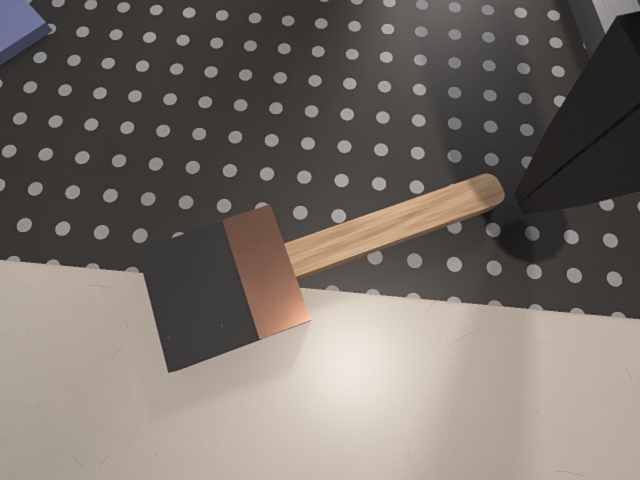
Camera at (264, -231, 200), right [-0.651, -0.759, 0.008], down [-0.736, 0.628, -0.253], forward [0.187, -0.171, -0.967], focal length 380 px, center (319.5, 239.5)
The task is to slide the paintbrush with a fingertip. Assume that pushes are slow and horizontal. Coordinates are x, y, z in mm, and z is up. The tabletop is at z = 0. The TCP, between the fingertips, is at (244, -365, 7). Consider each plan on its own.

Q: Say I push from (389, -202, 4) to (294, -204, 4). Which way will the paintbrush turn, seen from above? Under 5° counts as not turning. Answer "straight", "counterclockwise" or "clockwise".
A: counterclockwise

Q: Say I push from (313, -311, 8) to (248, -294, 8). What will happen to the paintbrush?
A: It slides, and turns clockwise by about 25° (seen from above).

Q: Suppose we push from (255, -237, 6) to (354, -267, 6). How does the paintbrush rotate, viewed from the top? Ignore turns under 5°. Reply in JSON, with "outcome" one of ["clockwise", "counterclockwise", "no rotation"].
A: {"outcome": "counterclockwise"}
